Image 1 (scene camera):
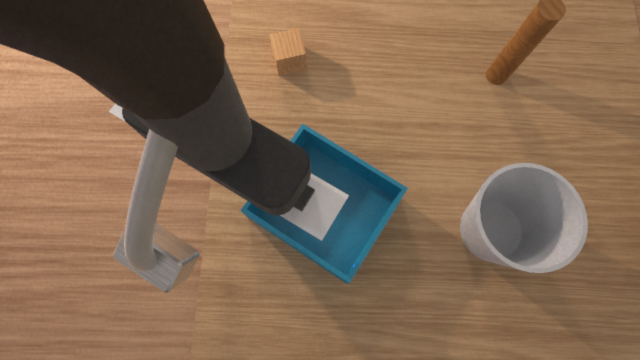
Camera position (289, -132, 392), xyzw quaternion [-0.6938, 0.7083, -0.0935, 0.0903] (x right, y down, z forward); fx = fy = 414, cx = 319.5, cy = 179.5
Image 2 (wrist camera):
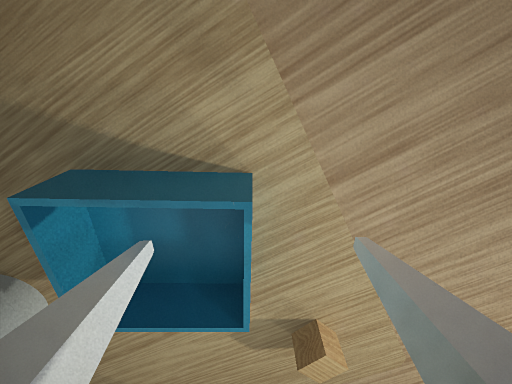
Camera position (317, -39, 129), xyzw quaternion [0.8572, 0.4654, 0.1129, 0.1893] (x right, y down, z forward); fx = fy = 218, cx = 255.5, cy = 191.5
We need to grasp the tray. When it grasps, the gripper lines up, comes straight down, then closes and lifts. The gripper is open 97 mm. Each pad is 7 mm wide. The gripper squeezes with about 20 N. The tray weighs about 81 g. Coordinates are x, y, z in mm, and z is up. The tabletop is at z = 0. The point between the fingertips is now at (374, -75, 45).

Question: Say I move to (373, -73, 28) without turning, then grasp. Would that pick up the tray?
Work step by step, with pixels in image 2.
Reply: Open fingertips: (166, 220) and (343, 218)
Their height above the table: 28 mm
Way in: clear.
The fingers overlap it by 11 mm from their tips.
Width at the pads: 3 mm
Once gripped, the pads press on it head-on.
Weight: about 81 g
Center of mass: (166, 247), 63 mm horizontally from the middle of where it's gripped
The pads can hold that.
Answer: Yes

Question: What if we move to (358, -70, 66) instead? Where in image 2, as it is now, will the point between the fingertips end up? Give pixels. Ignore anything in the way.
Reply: (241, 243)

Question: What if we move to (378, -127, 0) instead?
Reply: (195, 238)

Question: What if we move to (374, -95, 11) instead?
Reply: (227, 222)

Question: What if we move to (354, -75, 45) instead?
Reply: (229, 213)

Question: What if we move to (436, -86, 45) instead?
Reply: (295, 320)
